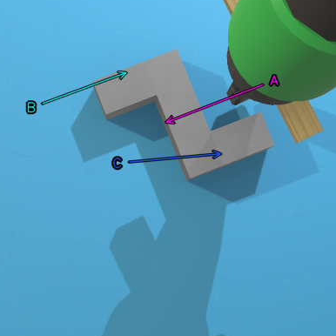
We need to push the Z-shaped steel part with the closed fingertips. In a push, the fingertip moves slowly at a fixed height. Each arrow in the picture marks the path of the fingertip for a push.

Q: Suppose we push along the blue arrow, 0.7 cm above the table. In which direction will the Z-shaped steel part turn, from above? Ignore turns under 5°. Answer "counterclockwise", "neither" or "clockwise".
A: counterclockwise
